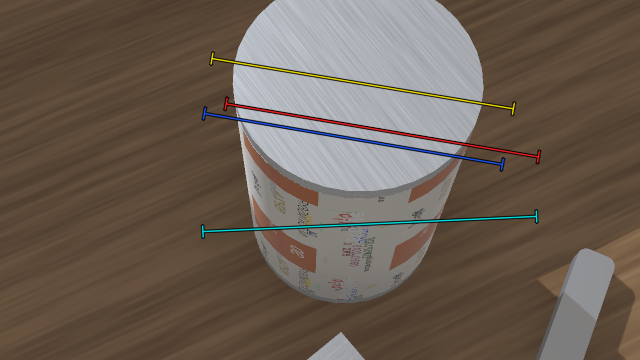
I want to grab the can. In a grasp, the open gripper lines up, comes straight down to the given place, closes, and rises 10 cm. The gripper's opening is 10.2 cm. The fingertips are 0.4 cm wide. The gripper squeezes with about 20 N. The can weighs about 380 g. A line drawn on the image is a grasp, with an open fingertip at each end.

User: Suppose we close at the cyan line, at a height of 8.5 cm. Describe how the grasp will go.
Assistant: It slips out as the fingers close.
